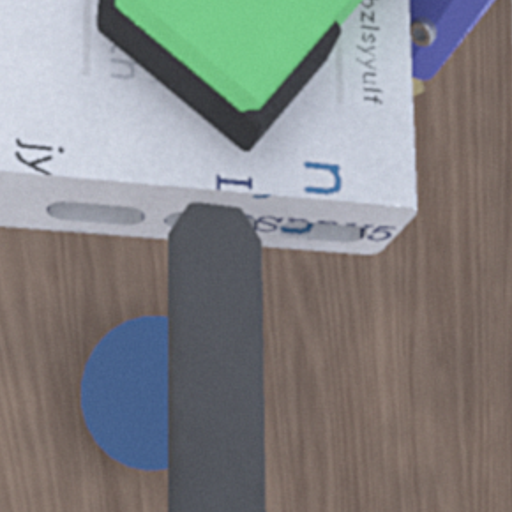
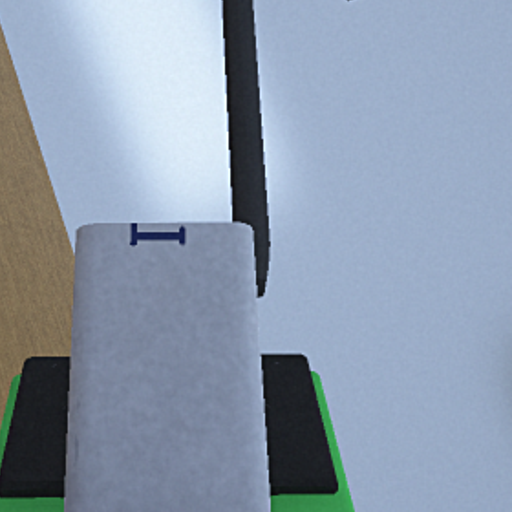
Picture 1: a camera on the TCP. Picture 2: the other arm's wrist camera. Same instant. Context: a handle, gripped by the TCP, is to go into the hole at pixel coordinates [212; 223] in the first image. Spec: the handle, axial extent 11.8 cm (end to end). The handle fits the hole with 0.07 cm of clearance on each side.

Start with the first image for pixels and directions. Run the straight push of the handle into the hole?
Not yet. Twist the handle 4° counterclockwise, as seen from its tail end. Shift the handle 12 mm farther from the camera. Then guide it straight in.

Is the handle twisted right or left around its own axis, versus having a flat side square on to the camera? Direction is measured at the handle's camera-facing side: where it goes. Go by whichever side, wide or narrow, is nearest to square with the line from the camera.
right

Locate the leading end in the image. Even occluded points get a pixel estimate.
(214, 209)

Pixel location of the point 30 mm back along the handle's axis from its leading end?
(216, 441)

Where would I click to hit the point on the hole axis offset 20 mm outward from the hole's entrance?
(213, 359)

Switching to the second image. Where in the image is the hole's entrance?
(151, 316)

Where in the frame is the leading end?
(253, 288)

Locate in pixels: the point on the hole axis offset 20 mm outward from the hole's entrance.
(150, 162)

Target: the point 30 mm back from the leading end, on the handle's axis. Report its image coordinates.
(241, 77)

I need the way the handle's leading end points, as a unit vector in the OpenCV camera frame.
[0.01, 0.87, -0.49]

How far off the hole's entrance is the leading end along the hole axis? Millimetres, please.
4 mm

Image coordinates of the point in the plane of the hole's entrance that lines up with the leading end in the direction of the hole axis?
(255, 320)

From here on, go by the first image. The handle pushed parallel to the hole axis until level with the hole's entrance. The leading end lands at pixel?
(214, 179)

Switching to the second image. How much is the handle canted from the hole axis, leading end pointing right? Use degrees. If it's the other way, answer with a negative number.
0
